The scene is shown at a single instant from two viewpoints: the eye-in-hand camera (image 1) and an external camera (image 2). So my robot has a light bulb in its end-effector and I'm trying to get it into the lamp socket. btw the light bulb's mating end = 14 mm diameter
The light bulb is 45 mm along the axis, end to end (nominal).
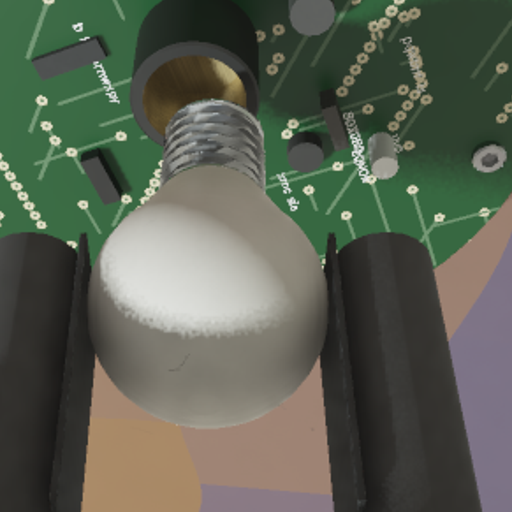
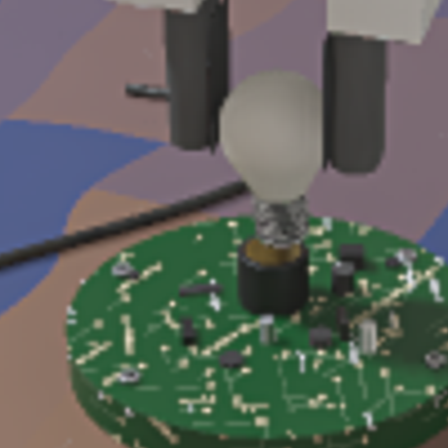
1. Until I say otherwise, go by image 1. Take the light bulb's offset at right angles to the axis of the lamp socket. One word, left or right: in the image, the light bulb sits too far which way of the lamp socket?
right
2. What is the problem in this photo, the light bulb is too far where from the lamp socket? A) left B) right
B
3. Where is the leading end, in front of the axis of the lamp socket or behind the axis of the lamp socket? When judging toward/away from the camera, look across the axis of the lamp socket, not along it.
behind
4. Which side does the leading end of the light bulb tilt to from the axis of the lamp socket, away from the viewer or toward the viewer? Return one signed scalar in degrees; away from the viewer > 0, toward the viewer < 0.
-5
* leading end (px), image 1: [214, 137]
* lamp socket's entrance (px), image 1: [194, 102]
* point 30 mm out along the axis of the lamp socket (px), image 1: [186, 239]
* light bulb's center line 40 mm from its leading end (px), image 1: [205, 368]
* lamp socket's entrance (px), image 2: [273, 249]
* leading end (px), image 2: [282, 232]
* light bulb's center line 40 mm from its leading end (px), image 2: [275, 96]
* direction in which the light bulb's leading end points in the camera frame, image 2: [0.03, 0.72, 0.69]
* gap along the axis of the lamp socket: 6.2 mm
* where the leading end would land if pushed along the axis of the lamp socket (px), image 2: [282, 254]
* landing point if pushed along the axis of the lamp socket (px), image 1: [215, 112]
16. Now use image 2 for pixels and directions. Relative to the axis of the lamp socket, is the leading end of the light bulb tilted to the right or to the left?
right
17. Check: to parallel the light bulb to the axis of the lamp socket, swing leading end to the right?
no
